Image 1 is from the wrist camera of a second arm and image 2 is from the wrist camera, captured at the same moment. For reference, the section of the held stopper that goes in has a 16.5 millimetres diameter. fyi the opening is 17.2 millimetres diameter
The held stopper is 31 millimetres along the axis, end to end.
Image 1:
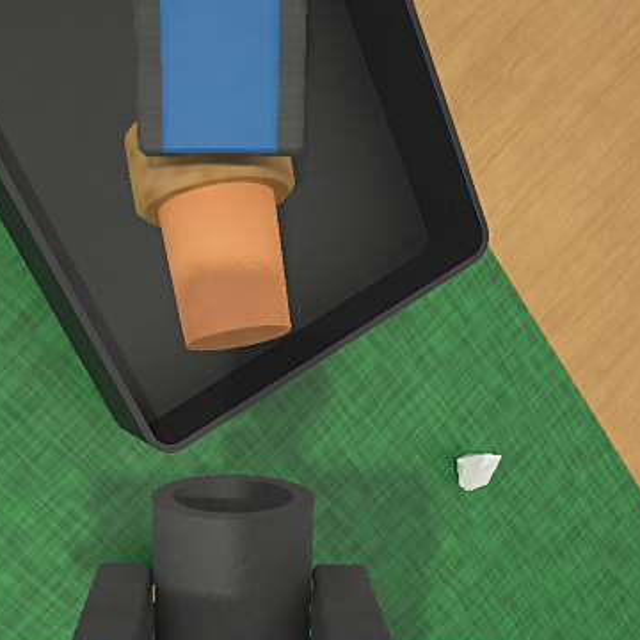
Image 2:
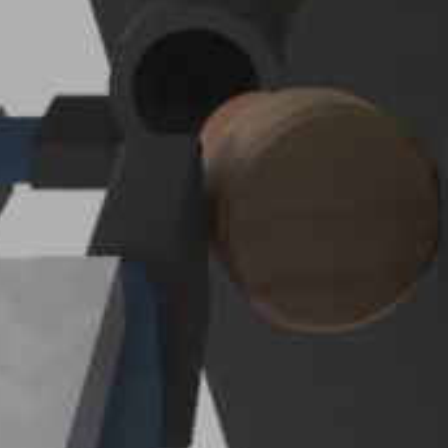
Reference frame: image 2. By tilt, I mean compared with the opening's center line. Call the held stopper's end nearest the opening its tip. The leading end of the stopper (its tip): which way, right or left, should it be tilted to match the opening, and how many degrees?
Right, 14°

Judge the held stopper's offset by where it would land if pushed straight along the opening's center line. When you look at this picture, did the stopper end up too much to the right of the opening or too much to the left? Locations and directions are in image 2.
right

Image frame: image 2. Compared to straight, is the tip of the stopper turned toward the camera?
No

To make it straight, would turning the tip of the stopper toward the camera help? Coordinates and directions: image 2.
Yes
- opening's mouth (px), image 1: (233, 495)
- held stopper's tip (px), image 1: (238, 338)
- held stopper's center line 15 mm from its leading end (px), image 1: (221, 234)
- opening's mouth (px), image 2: (195, 90)
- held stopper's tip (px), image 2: (259, 155)
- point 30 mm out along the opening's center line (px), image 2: (174, 183)
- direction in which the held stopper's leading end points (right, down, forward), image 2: [-0.25, -0.18, 0.95]
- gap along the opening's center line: 20.9 mm
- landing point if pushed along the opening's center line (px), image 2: (265, 93)
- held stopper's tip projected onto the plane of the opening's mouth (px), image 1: (237, 478)
